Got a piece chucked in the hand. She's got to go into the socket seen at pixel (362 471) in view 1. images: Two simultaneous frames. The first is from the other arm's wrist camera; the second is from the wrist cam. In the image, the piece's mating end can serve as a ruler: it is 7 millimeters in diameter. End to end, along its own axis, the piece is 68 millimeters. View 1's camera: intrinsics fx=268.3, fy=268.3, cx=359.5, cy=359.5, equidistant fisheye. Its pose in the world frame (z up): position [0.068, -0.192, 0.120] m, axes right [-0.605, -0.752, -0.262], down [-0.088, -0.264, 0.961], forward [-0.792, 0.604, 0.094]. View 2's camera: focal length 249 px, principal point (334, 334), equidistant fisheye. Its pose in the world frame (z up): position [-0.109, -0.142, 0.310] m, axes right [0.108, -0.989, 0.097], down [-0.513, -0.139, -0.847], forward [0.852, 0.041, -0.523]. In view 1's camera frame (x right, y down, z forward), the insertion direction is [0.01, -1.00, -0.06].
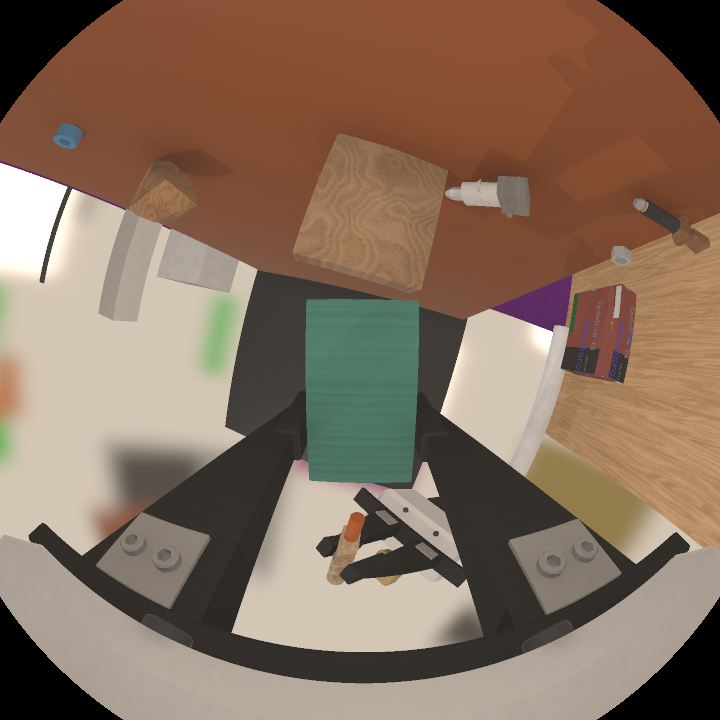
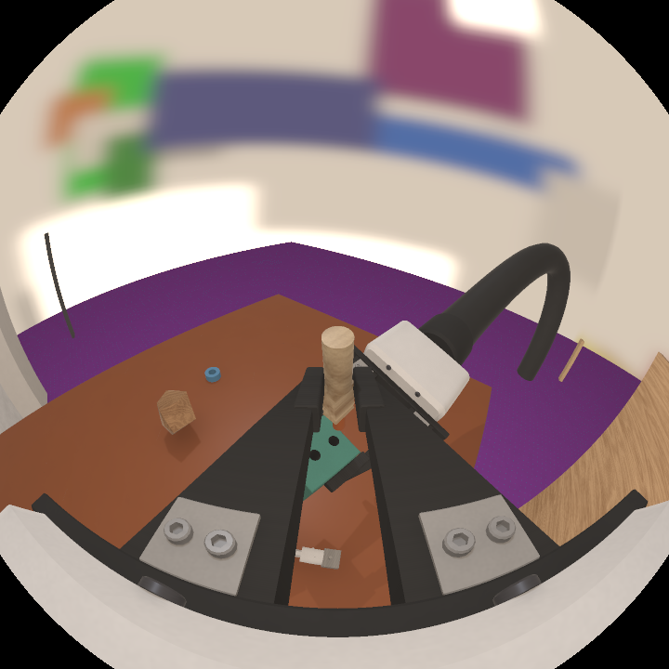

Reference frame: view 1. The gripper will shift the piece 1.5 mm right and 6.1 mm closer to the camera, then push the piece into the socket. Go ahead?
Not yet. Tilt the piece's rear end 11° right and 15° closer to the camera, pivoting on its tip. Then make that move, and push it straight in.
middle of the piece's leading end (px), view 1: (357, 517)
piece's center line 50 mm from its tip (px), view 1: (340, 565)
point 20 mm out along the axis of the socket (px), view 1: (361, 512)
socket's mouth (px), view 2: (333, 440)
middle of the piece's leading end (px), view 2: (338, 425)
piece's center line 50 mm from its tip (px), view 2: (338, 369)
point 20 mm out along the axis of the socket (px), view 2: (343, 427)
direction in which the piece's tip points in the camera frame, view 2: [0.02, 0.74, 0.68]
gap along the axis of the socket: 27.4 mm
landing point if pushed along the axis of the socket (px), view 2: (325, 444)
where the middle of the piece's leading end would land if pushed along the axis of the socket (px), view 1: (358, 465)
